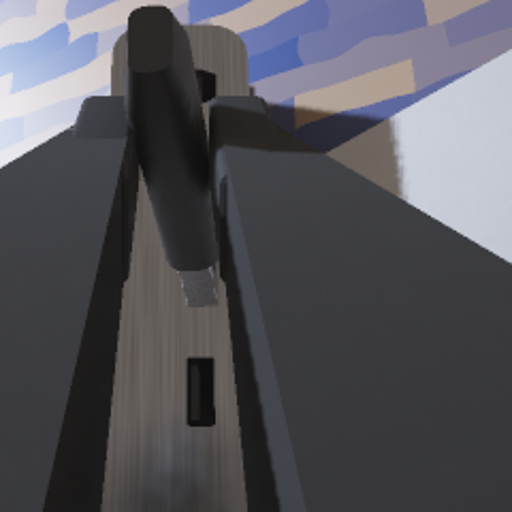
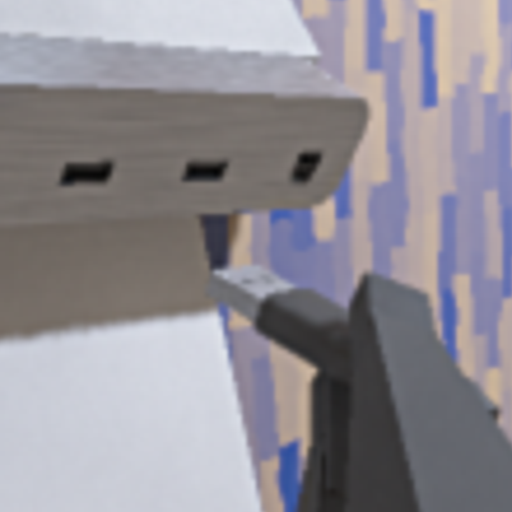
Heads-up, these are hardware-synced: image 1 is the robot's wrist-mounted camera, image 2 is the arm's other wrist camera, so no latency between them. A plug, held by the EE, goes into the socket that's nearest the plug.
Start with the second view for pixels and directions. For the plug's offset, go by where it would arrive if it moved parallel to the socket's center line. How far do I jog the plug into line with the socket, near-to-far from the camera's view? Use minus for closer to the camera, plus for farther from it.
-2.8 mm
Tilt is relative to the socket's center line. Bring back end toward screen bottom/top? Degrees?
Toward screen bottom, 8°
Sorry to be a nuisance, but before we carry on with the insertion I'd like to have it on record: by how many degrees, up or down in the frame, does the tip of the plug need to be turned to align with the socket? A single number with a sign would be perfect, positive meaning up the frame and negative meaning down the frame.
+8°
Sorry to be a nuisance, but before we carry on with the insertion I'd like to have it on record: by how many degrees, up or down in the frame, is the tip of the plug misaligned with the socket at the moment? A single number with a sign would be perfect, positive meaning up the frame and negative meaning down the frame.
-8°
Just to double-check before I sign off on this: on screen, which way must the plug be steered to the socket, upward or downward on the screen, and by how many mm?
Downward, 1.9 mm
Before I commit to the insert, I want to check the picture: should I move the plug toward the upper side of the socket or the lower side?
Move it toward the lower side in the picture.
